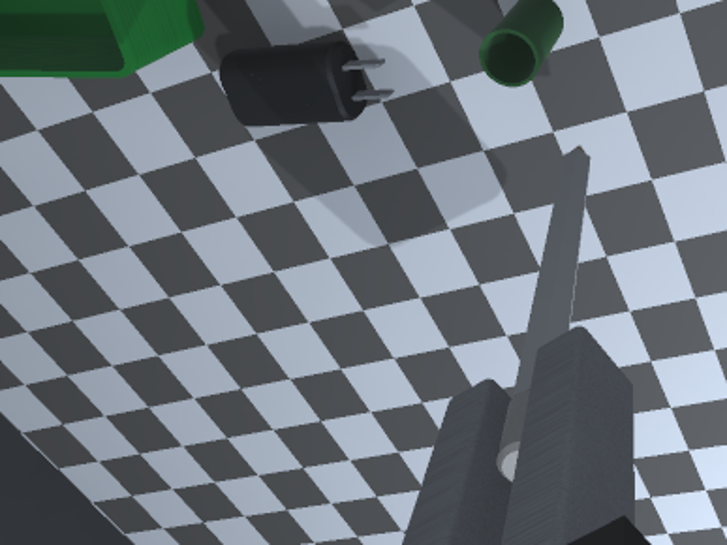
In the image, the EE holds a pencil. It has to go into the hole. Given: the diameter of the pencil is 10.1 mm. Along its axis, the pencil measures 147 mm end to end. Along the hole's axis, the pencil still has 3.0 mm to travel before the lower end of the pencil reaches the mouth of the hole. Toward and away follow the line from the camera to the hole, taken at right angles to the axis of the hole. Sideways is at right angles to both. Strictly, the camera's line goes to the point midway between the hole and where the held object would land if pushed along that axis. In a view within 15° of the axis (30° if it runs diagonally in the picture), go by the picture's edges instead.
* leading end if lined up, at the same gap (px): [506, 61]
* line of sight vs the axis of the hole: 25.5 degrees
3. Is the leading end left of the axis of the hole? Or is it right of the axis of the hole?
right
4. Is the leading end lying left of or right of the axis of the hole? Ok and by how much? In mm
right, 35.2 mm
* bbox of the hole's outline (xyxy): [483, 32, 534, 83]
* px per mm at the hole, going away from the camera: 2.7
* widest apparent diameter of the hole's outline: 55 px
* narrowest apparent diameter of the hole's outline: 47 px
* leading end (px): [579, 146]
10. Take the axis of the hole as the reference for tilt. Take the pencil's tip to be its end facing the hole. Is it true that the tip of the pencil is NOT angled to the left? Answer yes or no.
no
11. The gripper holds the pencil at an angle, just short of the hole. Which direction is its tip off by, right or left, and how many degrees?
Left, 3.4 degrees
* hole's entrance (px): [509, 58]
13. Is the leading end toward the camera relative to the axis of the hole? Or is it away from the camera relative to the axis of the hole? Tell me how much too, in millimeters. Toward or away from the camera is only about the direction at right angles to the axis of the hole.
away, 14.7 mm
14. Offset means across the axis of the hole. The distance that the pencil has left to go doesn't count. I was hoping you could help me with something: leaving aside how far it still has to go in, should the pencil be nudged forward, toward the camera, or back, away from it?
forward
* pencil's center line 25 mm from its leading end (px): [574, 175]
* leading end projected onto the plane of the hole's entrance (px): [581, 142]
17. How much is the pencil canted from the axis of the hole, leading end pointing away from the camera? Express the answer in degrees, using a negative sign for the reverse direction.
7.7
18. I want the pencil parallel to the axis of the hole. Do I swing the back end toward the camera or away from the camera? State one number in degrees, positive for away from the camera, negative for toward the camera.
7.7
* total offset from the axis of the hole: 38.1 mm
